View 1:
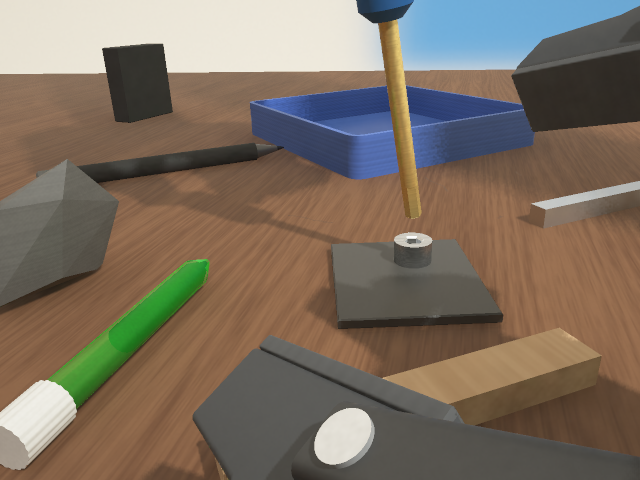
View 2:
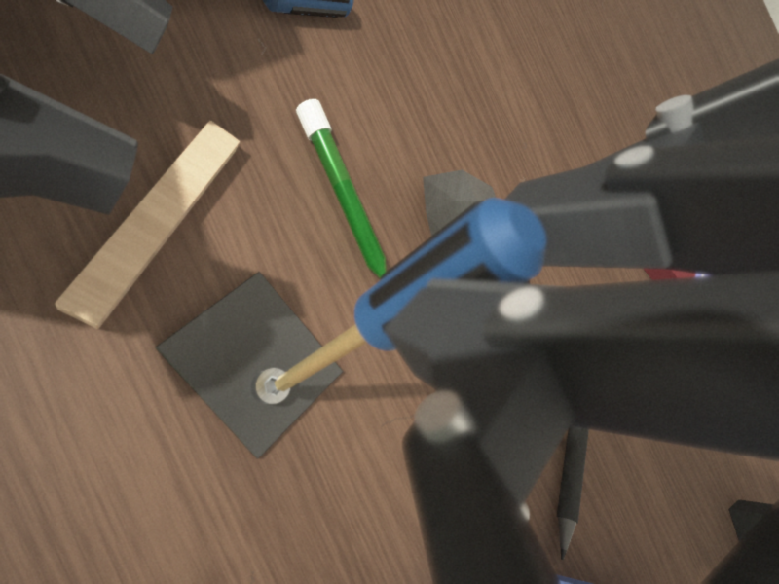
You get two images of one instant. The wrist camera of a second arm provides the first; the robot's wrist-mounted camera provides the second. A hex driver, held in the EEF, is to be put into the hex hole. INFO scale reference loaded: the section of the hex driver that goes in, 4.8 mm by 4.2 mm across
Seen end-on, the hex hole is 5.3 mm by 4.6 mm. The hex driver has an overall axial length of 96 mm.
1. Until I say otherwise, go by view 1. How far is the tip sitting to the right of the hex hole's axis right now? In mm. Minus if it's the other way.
0
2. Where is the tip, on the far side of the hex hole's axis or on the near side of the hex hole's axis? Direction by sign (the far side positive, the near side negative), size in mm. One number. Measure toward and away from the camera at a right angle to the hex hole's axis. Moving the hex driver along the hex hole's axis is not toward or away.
0
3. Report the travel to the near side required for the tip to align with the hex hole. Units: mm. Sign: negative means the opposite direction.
0
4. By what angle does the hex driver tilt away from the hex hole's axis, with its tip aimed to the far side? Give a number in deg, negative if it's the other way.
+7
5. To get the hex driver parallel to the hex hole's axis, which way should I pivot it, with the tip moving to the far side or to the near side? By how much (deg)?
Near side, 7°
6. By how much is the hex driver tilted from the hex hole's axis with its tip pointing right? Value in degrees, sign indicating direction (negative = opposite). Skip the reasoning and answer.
+8
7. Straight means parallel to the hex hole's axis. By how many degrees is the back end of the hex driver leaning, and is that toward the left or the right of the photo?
8°, toward the left.
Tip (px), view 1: (413, 215)
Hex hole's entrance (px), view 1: (413, 239)
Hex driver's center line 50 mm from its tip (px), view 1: (389, 38)
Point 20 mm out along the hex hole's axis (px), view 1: (415, 174)
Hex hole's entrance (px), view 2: (273, 385)
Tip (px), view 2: (281, 384)
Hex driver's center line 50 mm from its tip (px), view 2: (364, 331)
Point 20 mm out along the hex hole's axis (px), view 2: (294, 381)
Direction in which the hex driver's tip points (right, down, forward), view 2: [-0.55, 0.39, 0.74]
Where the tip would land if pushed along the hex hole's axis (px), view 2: (273, 385)
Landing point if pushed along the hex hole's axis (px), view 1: (412, 239)
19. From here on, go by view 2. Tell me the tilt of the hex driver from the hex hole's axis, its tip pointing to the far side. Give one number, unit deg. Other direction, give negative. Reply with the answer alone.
-5
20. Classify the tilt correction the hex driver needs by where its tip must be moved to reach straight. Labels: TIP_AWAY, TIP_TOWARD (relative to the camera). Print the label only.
TIP_AWAY
